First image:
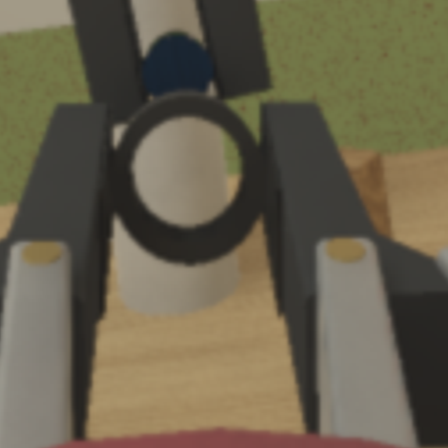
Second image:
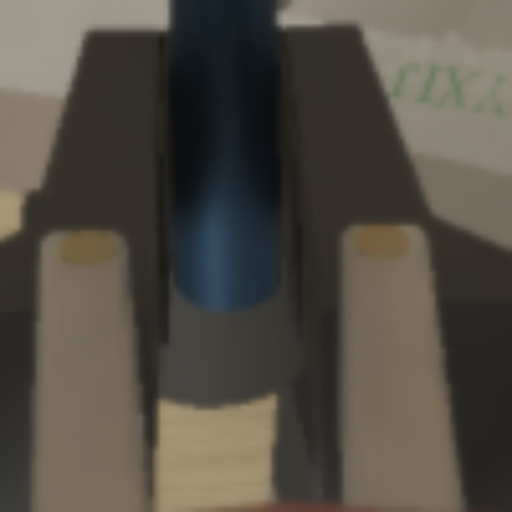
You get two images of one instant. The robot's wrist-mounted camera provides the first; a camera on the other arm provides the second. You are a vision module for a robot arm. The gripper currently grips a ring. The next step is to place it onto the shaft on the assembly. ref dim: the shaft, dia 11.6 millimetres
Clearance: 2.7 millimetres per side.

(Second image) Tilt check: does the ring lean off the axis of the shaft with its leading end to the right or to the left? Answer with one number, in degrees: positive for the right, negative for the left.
0
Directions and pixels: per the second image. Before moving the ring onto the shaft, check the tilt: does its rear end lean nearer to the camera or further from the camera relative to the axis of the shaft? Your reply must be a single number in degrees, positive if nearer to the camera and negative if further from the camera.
0
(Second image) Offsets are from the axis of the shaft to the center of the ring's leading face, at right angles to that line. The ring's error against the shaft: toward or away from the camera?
Away
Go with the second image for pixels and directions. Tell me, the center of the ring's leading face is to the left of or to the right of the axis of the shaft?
left
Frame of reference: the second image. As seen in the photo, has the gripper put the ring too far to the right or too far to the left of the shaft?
It has put it too far to the left.
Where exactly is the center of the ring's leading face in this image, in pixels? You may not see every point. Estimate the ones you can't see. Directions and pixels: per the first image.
[187, 167]
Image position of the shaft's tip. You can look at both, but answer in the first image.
[177, 72]
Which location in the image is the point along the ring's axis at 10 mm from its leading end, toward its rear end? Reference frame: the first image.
[187, 175]
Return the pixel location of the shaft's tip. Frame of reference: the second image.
[227, 276]
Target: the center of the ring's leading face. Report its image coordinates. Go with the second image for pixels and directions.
[210, 215]
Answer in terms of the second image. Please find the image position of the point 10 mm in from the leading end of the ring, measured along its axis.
[211, 298]
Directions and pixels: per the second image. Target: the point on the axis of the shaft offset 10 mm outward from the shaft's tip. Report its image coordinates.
[229, 365]
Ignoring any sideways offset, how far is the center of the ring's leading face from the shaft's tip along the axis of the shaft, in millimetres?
1.8 mm
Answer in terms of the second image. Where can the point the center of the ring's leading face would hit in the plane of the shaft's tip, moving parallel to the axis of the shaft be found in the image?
[210, 201]
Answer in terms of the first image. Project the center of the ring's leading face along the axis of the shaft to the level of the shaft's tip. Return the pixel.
[186, 166]
